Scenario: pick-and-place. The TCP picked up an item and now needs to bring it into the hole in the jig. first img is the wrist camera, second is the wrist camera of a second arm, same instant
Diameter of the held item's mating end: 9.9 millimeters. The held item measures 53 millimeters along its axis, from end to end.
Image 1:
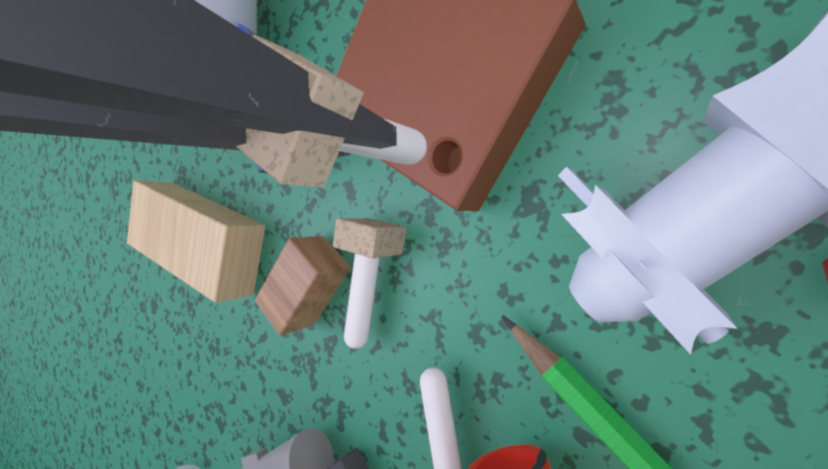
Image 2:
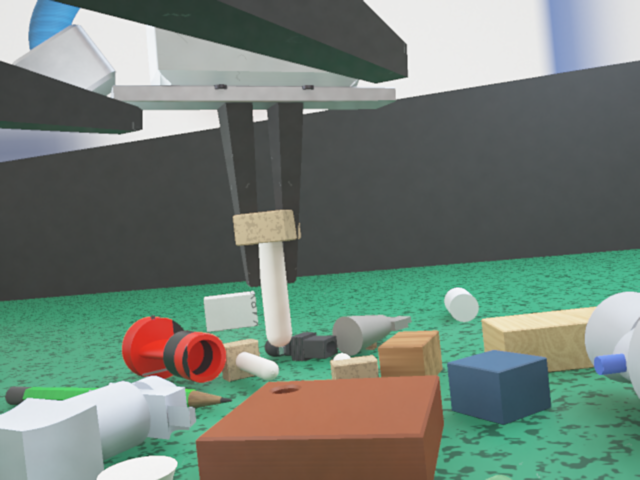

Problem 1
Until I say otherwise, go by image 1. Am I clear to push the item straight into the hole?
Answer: Yes. It's lined up and straight, so guide it straight in.
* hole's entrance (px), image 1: [444, 156]
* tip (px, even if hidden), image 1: [418, 149]
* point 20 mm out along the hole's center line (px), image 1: [412, 147]
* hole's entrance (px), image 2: [285, 389]
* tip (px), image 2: [280, 346]
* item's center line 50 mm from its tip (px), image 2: [267, 220]
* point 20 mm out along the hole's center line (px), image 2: [280, 338]
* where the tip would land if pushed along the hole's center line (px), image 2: [285, 389]
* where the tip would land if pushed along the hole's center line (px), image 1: [445, 156]
